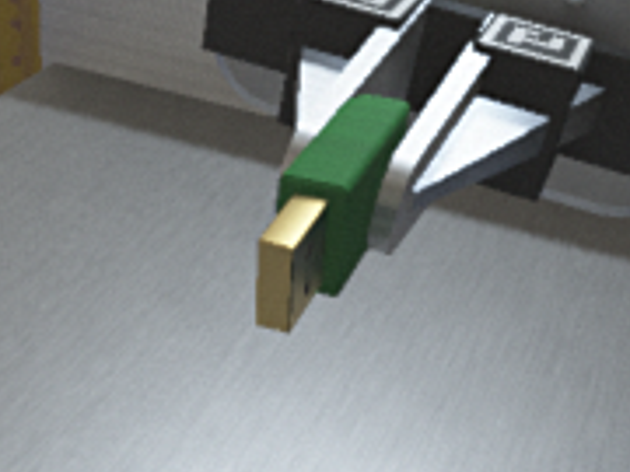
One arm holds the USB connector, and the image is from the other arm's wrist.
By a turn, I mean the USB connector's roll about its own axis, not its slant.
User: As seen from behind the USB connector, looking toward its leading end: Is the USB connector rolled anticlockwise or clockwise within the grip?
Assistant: clockwise
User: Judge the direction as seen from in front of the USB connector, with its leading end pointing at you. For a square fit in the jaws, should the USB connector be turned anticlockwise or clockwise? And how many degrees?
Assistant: 7° clockwise
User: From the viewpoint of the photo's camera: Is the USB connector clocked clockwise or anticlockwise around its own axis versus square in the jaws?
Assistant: anticlockwise
